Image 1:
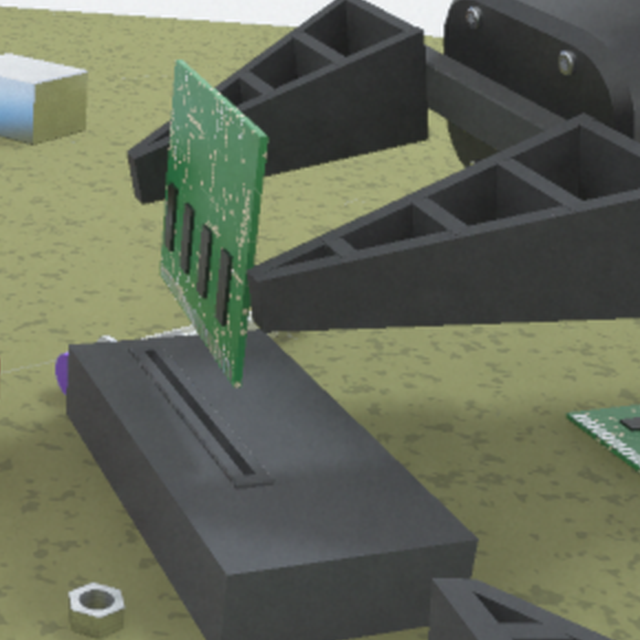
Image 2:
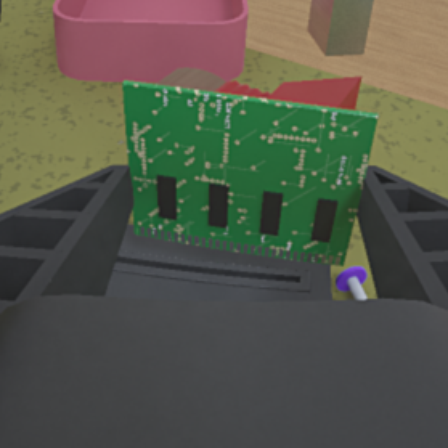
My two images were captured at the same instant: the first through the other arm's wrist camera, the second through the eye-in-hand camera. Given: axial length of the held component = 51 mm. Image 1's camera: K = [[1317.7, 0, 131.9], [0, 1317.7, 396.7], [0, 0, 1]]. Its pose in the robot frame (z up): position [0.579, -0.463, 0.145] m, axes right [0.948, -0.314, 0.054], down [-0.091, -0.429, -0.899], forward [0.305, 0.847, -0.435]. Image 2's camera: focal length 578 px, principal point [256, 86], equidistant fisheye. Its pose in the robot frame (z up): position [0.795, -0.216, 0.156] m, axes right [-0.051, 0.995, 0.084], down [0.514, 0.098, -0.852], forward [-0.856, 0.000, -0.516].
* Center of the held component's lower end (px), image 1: [196, 326]
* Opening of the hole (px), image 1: [195, 406]
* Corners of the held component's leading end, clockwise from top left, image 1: [160, 276], [166, 276], [239, 385], [232, 386]
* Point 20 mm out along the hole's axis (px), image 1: [202, 321]
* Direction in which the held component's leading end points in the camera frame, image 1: [-0.06, 0.89, 0.45]
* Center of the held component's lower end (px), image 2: [237, 250]
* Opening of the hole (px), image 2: [201, 270]
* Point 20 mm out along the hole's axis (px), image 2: [202, 224]
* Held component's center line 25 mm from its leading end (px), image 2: [242, 184]
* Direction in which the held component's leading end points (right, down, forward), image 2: [-0.07, 0.85, 0.52]
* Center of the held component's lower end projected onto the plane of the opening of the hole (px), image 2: [234, 281]
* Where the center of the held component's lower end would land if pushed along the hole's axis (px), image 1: [191, 385]

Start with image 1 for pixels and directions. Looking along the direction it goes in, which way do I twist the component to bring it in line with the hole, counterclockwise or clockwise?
Twist it 5.2° counterclockwise.

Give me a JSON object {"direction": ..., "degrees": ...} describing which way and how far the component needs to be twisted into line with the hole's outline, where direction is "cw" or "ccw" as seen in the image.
{"direction": "ccw", "degrees": 5.2}

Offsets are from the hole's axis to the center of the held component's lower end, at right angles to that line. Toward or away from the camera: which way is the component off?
Away from the camera

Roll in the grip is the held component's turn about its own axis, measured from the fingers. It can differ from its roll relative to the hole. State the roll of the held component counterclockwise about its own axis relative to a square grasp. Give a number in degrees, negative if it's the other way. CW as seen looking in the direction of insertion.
-8.1

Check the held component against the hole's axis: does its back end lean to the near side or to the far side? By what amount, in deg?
1.0° to the near side

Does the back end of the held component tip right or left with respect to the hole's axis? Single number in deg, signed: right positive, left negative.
0.4
